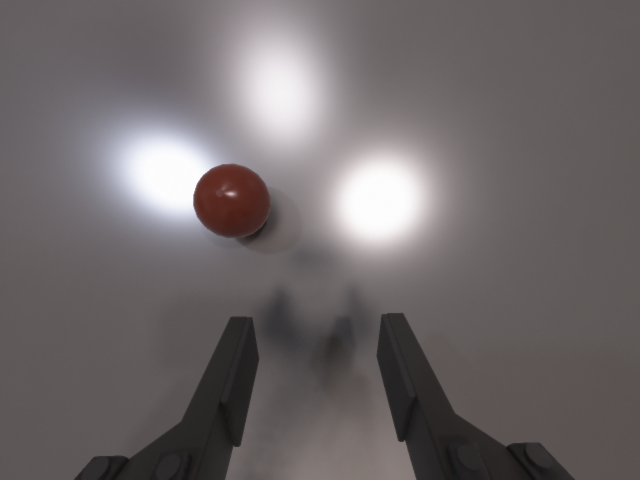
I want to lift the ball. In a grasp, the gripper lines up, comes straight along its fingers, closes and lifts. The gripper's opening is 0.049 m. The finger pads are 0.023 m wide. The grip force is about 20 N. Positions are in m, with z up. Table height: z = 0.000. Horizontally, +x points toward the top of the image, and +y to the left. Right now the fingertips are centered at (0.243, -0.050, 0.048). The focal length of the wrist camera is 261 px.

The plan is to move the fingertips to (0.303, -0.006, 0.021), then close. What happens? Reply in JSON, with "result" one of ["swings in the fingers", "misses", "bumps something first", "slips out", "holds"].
{"result": "holds"}

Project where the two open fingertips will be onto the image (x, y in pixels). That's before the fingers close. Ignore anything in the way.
(183, 202) and (279, 201)
